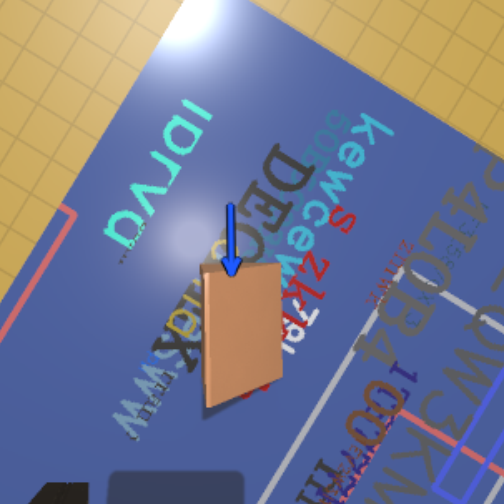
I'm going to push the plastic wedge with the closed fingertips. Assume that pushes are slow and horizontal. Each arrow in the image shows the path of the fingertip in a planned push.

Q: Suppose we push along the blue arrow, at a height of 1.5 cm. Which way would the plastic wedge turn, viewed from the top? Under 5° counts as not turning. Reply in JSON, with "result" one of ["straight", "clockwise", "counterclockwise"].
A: {"result": "straight"}
